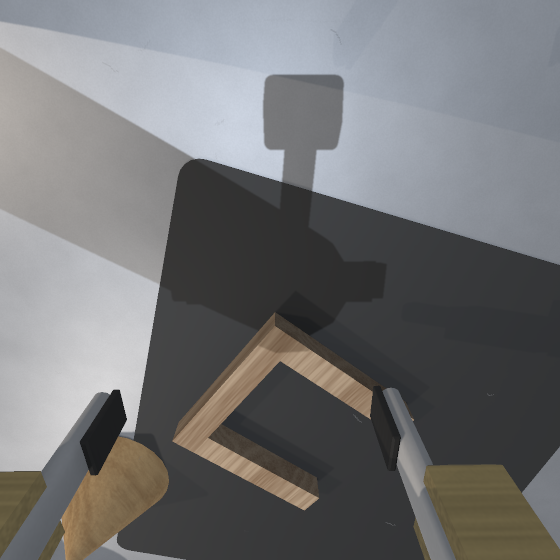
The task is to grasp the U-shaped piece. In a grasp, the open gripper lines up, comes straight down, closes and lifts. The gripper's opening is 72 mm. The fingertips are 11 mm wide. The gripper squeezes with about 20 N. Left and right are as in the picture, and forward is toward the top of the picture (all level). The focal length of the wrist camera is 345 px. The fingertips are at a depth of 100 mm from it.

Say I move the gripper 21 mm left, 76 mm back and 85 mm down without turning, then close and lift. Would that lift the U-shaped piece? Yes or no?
Yes

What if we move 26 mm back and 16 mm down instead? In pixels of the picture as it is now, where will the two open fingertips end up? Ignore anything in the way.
(154, 427) and (352, 424)
